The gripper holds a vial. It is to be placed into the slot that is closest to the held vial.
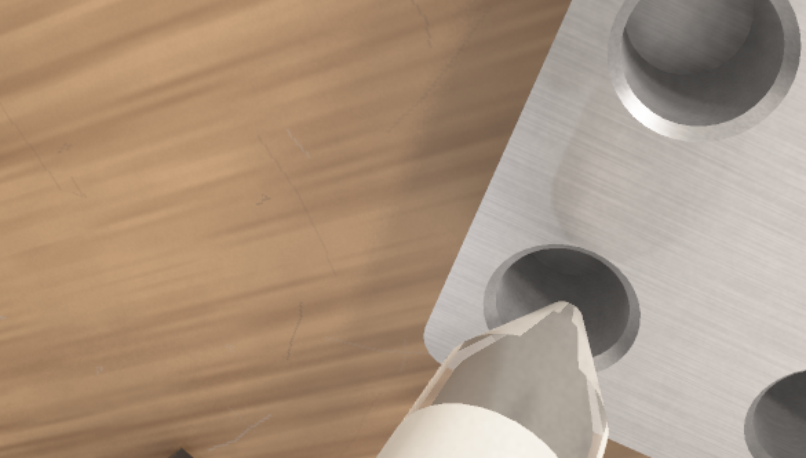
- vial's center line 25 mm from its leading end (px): (512, 426)
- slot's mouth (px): (560, 313)
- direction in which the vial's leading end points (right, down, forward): [0.30, -0.32, 0.90]
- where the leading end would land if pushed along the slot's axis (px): (571, 280)
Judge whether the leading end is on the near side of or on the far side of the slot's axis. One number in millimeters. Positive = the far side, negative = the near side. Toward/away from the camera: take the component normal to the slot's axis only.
-8
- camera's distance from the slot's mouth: 12.9 cm
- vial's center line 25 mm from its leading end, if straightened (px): (545, 435)
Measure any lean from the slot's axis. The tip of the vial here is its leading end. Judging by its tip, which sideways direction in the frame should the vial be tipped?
Left
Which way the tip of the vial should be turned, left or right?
It should be turned to the left.
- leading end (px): (565, 317)
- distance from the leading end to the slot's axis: 8 mm
